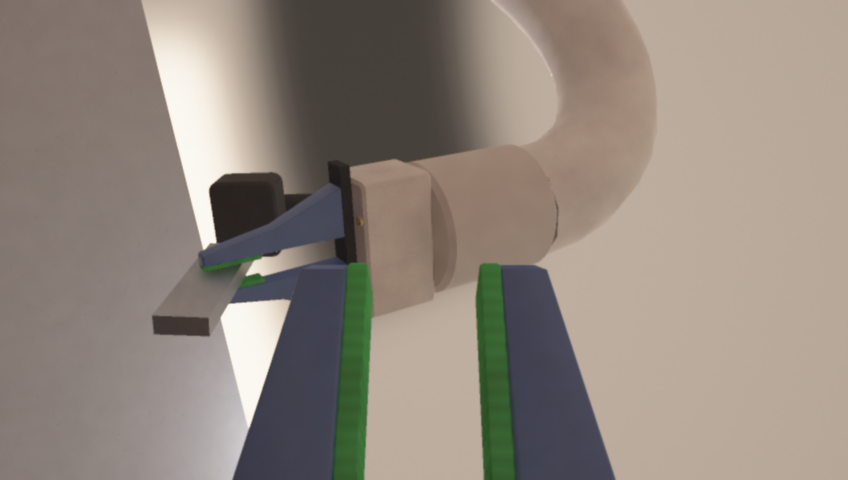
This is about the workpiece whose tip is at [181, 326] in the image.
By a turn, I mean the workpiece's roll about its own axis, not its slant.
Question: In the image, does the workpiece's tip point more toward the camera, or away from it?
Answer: toward
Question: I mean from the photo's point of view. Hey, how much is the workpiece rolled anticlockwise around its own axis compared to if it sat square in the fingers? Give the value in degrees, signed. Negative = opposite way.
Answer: -5
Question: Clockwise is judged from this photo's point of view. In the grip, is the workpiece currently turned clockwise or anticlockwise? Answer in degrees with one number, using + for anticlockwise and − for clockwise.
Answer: -5
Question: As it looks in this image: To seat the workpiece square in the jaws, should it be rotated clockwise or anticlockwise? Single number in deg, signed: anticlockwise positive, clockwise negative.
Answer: +5
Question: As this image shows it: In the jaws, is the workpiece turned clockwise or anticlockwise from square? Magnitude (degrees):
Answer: clockwise, 5 degrees
